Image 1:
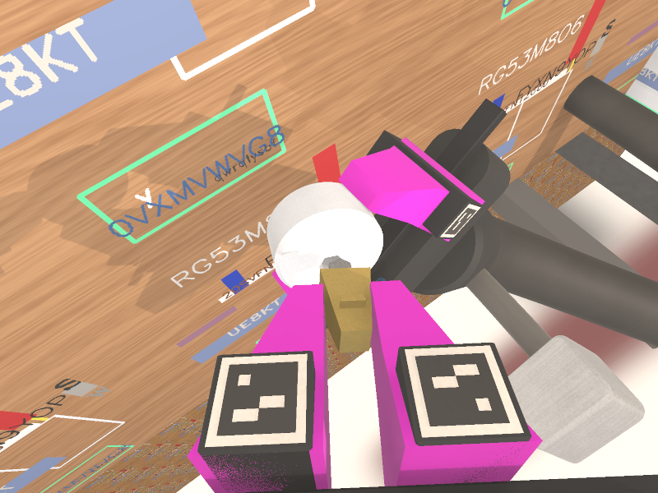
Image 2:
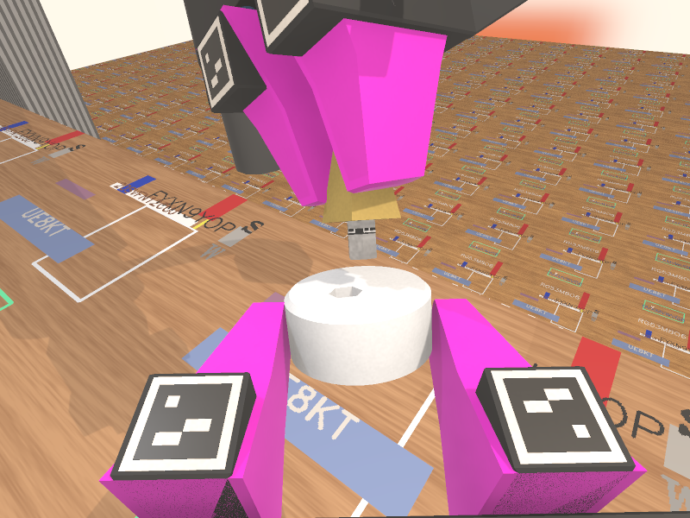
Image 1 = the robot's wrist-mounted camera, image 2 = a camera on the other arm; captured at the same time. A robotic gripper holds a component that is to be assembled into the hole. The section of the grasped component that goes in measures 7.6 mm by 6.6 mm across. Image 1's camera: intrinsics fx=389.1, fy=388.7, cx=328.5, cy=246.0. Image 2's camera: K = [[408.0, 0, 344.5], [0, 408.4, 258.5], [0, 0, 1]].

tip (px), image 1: (339, 267)
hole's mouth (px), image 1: (331, 265)
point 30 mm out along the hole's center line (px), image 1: (362, 341)
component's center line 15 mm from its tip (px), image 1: (346, 301)
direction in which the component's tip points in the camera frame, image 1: [-0.11, -0.57, 0.81]
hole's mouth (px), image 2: (345, 290)
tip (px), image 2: (362, 258)
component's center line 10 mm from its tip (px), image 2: (360, 217)
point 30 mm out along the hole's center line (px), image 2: (335, 165)
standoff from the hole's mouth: 7.0 mm
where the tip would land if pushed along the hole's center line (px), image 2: (364, 284)
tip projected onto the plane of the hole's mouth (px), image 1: (332, 252)
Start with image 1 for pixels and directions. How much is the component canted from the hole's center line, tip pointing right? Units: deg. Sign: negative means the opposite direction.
7
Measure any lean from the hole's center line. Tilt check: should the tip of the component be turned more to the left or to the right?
left
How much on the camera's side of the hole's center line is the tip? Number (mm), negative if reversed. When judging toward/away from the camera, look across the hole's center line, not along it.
5.5
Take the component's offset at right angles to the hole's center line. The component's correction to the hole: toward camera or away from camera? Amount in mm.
Away from camera, 5.5 mm.
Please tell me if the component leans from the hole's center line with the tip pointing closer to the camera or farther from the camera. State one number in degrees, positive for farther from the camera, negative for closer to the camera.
10
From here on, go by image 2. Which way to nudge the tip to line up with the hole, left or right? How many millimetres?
4.9 mm left
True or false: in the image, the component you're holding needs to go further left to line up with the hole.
True
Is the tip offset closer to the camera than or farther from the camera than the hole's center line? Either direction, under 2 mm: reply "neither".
farther
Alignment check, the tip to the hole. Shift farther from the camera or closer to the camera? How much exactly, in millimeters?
3.2 mm closer
